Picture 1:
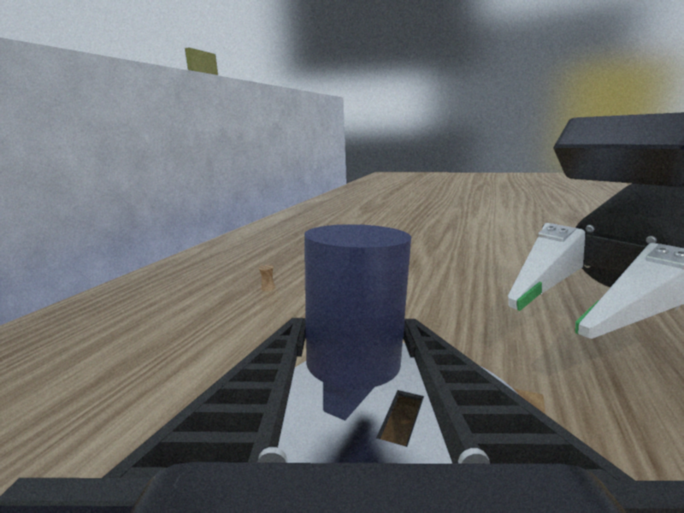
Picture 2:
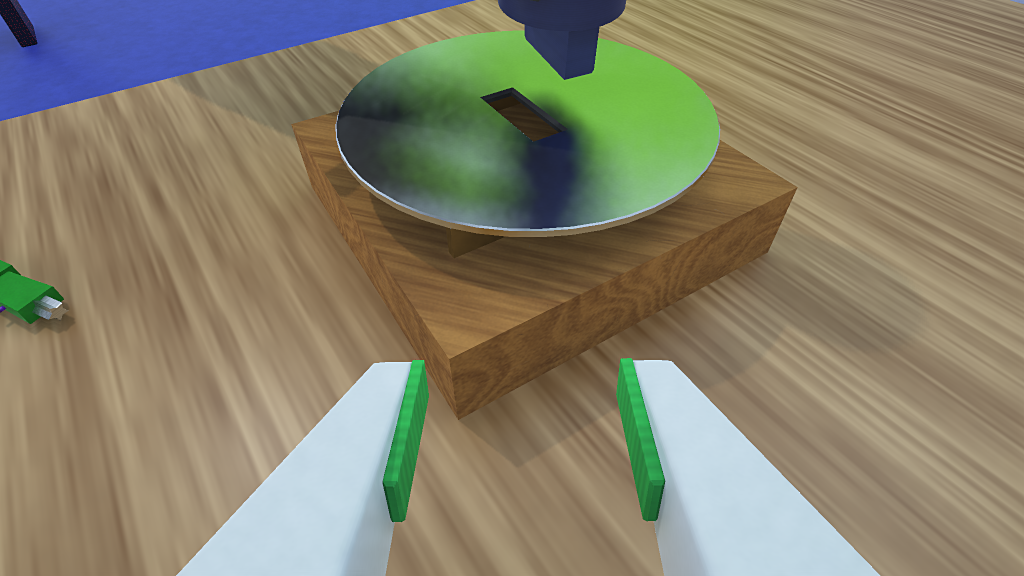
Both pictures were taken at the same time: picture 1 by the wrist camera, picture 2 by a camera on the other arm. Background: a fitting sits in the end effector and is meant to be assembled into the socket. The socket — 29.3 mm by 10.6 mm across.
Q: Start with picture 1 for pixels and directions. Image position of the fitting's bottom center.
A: (352, 397)

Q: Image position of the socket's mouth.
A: (401, 415)

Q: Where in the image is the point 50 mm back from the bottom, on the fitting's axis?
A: (355, 283)

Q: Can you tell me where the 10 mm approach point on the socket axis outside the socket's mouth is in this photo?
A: (402, 395)

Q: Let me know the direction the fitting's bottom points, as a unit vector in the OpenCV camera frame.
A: [-0.02, 0.96, 0.27]

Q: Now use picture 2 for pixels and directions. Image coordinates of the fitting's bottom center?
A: (557, 55)

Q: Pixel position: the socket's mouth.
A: (522, 112)

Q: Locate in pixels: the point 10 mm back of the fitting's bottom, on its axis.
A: (559, 24)

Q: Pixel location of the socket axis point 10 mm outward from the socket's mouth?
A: (522, 82)

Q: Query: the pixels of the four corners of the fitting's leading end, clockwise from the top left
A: (525, 39), (551, 33), (591, 73), (564, 80)

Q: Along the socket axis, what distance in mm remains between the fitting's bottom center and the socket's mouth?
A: 10.2 mm

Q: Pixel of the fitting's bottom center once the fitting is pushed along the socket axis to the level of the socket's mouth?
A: (555, 85)

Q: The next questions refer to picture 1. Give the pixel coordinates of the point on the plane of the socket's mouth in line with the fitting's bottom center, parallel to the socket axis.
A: (352, 417)

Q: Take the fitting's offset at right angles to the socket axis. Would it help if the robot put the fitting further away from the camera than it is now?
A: Yes

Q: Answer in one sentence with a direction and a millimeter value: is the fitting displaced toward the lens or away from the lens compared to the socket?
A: It is displaced 2.1 mm toward the lens.

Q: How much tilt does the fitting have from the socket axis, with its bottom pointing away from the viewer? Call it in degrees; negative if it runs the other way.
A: -3

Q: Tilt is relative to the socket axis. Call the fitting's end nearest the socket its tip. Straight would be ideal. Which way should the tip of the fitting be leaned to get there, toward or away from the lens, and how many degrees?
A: Away from the lens, 3°

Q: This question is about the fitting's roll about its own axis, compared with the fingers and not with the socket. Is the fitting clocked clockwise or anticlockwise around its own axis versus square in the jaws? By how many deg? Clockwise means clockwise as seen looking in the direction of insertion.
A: Clockwise, 31°

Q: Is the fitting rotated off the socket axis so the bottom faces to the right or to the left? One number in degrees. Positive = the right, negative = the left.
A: -3

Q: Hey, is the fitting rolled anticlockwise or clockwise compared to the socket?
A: Clockwise

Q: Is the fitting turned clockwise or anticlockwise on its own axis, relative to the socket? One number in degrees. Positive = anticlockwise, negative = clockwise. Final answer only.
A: -8

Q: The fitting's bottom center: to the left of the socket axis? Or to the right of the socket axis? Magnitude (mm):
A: Left, 20.6 mm

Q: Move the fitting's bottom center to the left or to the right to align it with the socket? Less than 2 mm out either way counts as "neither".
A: Right

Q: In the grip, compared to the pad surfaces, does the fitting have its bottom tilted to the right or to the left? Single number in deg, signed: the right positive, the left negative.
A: -1

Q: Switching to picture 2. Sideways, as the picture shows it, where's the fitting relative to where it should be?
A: Too far right
